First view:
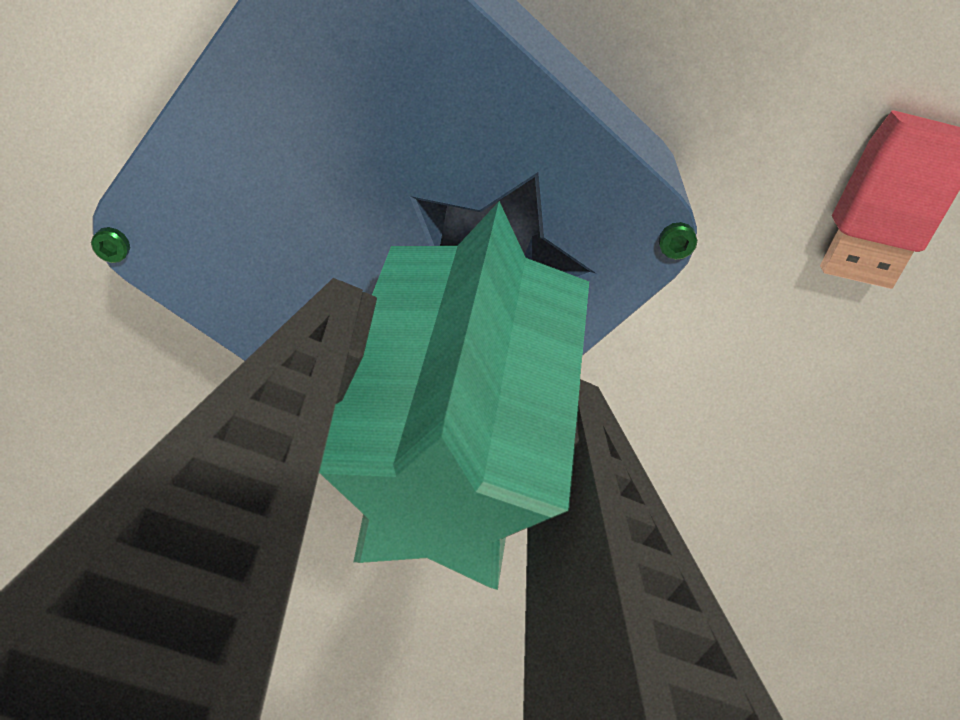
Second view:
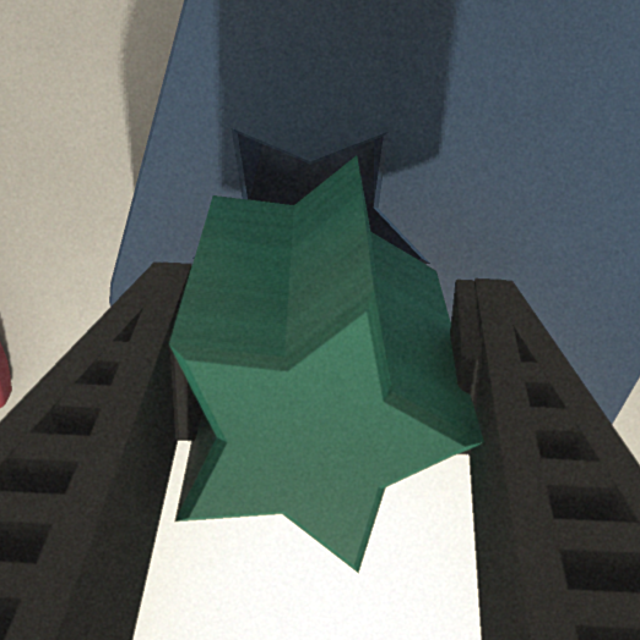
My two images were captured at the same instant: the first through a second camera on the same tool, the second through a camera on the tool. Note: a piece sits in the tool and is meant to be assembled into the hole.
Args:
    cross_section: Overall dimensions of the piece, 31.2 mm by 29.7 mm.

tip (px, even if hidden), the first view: (486, 285)
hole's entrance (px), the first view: (492, 262)
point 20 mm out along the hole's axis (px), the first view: (487, 326)
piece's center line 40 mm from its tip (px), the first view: (442, 472)
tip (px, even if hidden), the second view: (313, 264)
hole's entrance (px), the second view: (310, 226)
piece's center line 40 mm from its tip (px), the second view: (312, 406)
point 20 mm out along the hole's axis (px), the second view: (302, 298)
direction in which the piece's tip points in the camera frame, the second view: [-0.04, -0.39, 0.92]
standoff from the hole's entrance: 10 mm
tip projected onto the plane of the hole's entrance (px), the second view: (317, 231)
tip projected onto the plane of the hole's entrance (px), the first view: (489, 256)

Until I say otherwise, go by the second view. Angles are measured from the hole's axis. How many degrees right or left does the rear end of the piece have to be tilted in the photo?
2° left.

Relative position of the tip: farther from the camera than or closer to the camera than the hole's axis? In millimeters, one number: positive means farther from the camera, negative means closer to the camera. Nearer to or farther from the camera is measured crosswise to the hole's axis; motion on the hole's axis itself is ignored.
1

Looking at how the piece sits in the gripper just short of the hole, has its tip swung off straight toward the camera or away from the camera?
Its tip has swung 8° away from the camera.

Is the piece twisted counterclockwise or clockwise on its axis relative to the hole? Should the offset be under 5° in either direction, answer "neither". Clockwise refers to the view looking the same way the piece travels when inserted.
counterclockwise

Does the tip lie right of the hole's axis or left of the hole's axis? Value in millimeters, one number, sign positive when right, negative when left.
1

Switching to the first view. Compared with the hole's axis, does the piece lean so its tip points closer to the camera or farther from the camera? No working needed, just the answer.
closer

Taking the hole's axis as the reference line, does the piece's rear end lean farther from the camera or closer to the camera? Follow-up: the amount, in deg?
farther, 7°
